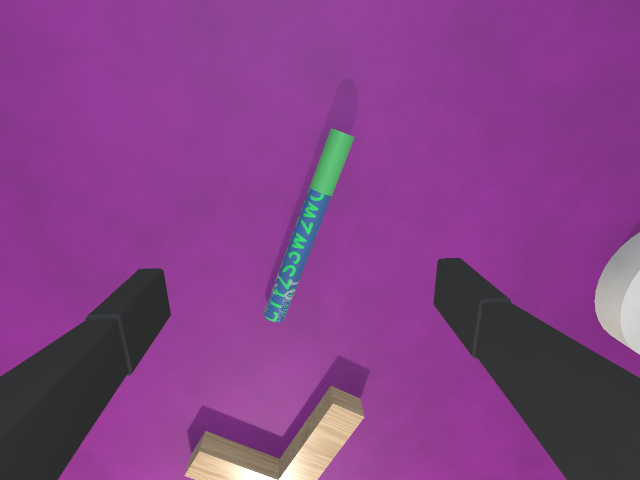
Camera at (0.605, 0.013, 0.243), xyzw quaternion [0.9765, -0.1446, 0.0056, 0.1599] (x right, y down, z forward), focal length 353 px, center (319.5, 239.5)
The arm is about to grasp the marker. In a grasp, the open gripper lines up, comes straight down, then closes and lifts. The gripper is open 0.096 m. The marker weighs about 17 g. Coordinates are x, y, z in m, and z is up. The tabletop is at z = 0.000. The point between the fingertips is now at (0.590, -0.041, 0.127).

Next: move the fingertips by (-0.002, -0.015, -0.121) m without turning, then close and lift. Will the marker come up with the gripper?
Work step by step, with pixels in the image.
Open fingertips: (235, 232) and (373, 228)
Their height above the table: 0.006 m
Way in: clear.
The fingers overlap it by 0.010 m from their tips.
Width at the pads: 0.023 m
Once gripped, the pads press on it head-on.
Weight: about 17 g
Center of mass: (305, 231), 0.000 m horizontally from the middle of where it's gripped
The pads can hold that.
Answer: Yes

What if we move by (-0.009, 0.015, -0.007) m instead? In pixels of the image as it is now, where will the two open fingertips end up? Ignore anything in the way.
(134, 254) and (398, 245)

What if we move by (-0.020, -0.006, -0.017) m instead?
(142, 300) and (376, 291)

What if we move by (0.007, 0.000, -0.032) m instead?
(209, 255) and (424, 247)

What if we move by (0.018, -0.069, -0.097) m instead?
(286, 307) and (426, 302)
